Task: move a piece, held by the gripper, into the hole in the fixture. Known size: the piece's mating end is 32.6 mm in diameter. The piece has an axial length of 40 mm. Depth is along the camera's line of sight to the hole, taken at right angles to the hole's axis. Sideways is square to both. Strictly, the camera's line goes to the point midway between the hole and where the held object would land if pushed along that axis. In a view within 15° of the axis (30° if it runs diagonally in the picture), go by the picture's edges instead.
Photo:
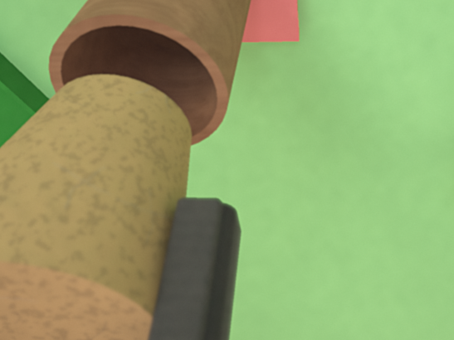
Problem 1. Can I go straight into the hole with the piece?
Yes. It's lined up and straight, so slide it straight in.
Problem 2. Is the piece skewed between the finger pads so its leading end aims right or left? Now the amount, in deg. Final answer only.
0 degrees
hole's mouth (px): (141, 91)
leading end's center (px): (123, 128)
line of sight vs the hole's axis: 43 degrees
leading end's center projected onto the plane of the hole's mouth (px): (140, 91)
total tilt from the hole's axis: 0 degrees
